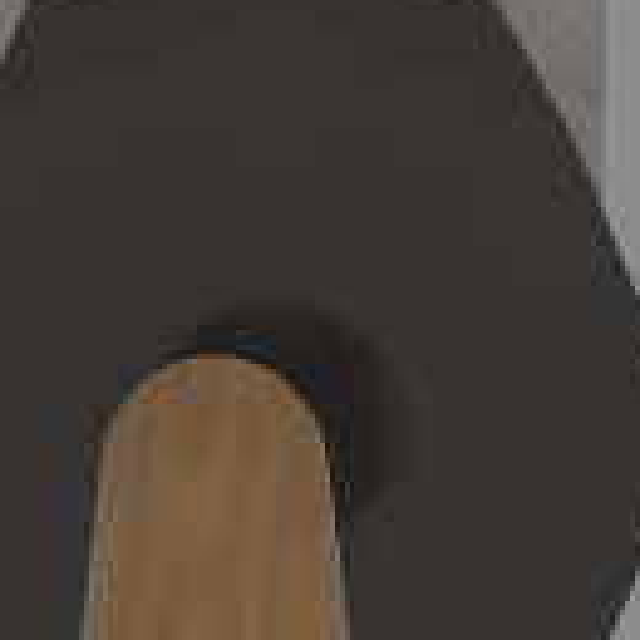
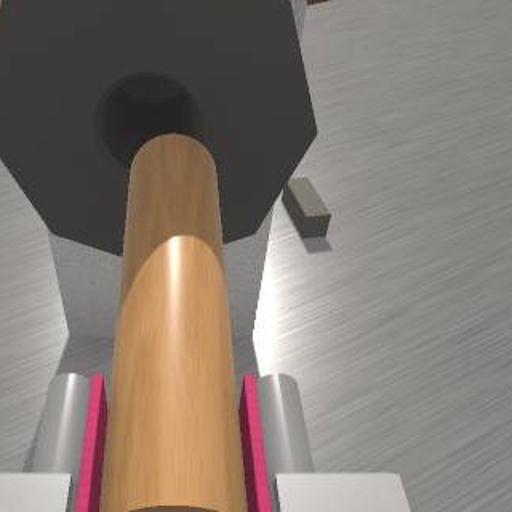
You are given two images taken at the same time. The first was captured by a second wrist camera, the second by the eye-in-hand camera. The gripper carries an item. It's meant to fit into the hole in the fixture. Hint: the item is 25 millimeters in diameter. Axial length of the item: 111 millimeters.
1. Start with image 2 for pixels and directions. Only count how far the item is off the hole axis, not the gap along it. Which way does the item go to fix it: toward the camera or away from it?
Toward the camera, 4.9 mm.

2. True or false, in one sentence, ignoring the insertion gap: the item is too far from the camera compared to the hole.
True, it is too far from the camera.

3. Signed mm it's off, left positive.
-7.6 mm

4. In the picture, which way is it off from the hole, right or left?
right
